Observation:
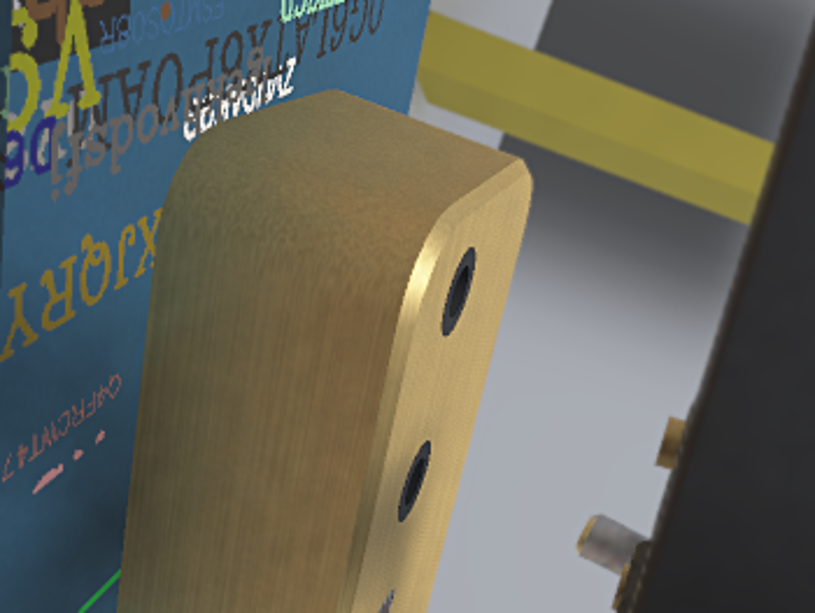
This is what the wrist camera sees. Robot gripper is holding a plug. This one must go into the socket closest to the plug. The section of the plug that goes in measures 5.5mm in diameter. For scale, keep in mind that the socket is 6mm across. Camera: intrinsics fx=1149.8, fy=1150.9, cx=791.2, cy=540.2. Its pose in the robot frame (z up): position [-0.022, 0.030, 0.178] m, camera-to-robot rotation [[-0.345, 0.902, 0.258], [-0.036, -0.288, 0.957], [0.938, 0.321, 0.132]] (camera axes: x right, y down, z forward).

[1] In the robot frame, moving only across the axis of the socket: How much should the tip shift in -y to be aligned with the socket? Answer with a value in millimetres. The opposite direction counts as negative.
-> -3
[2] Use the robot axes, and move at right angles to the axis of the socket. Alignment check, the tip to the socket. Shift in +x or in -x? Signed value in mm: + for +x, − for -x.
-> 2
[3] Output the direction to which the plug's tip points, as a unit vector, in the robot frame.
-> [-0.13, 0.05, -0.99]
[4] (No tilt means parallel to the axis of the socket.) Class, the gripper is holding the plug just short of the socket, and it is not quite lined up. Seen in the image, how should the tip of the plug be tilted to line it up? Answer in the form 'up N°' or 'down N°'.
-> down 8°
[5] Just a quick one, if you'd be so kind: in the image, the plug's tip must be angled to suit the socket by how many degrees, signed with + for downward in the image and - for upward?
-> +8°
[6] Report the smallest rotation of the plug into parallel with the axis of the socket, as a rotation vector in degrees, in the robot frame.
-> [-3, -8, 0]
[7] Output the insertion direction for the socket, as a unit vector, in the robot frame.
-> [0.00, 0.00, -1.00]
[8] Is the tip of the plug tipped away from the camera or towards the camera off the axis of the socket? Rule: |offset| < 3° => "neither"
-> neither
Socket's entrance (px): [414, 481]
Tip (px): [583, 531]
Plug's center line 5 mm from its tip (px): [622, 550]
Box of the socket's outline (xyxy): [404, 457, 423, 505]
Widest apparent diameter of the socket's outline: 51 px
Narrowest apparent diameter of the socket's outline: 10 px
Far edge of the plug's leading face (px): [583, 531]
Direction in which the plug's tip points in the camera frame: [-0.88, -0.45, -0.12]
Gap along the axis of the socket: 20 mm
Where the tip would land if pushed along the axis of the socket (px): [411, 473]
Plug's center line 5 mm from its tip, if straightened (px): [624, 545]
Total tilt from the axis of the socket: 8°
